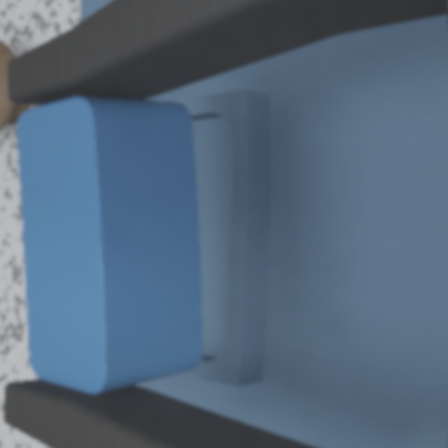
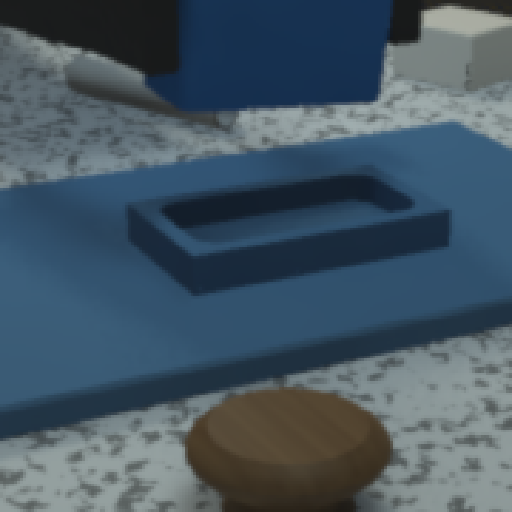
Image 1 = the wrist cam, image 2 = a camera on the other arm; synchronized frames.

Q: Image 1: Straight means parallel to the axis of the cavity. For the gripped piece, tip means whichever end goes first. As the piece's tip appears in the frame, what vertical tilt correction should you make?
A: Tip tilted down
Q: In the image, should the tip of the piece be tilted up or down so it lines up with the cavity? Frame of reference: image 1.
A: down
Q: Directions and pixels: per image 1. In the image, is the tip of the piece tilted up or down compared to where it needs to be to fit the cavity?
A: up
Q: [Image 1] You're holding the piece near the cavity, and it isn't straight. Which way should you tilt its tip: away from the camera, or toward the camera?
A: away
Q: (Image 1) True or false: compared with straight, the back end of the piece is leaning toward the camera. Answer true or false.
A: false
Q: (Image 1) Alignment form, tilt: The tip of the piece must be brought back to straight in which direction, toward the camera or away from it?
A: The tip must be brought back 3° away from the camera.
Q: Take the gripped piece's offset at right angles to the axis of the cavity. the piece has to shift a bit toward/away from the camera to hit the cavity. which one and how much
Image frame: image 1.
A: away, 12.3 mm
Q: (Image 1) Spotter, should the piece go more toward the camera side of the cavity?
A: No
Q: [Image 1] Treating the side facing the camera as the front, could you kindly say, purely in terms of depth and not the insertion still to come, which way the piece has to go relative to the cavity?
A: Toward the back
